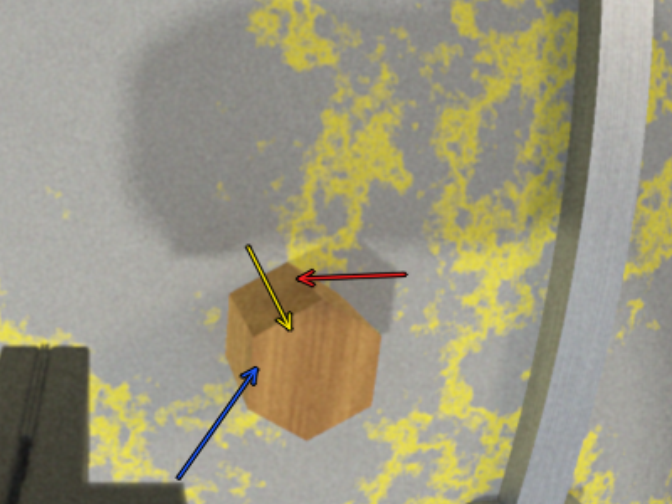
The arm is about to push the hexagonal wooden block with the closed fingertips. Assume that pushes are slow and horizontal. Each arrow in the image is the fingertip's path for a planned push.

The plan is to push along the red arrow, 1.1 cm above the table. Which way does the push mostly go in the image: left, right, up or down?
left

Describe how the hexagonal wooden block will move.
It slides, and turns counterclockwise by about 35° (seen from above).
